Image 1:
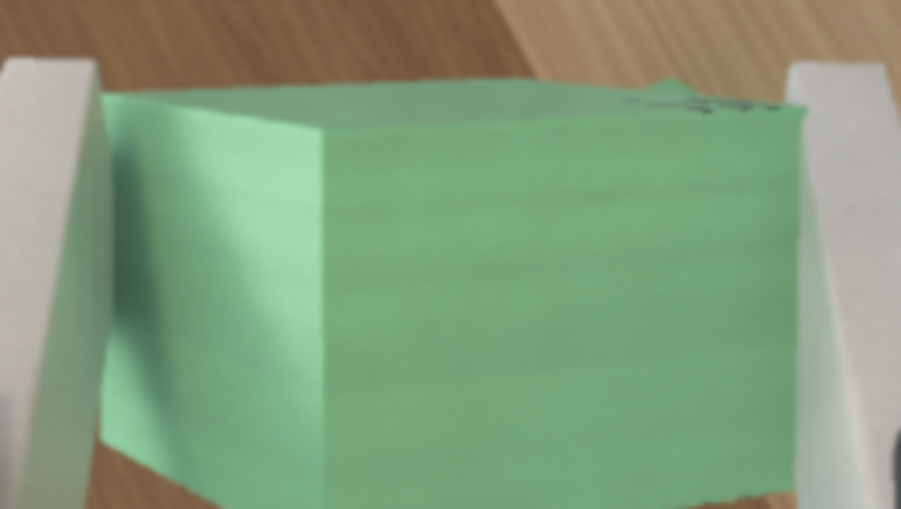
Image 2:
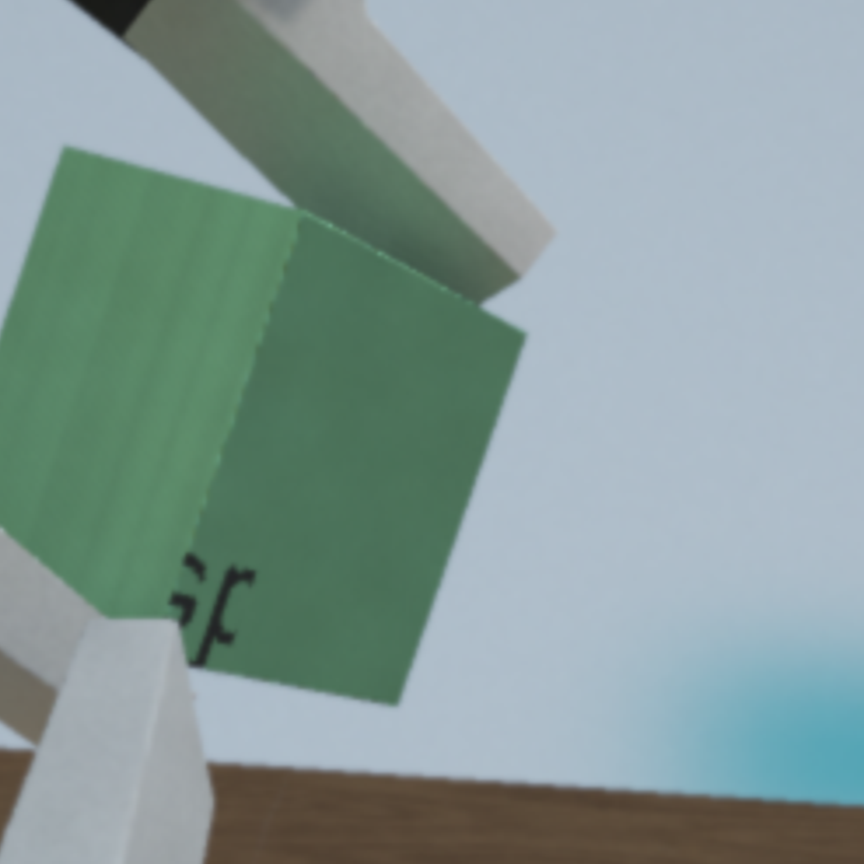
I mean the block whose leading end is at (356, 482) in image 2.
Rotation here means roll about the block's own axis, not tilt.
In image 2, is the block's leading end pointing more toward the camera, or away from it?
toward
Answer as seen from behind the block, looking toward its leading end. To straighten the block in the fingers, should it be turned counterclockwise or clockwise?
counterclockwise
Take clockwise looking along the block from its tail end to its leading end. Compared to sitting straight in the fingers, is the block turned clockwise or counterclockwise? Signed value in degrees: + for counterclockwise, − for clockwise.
-30
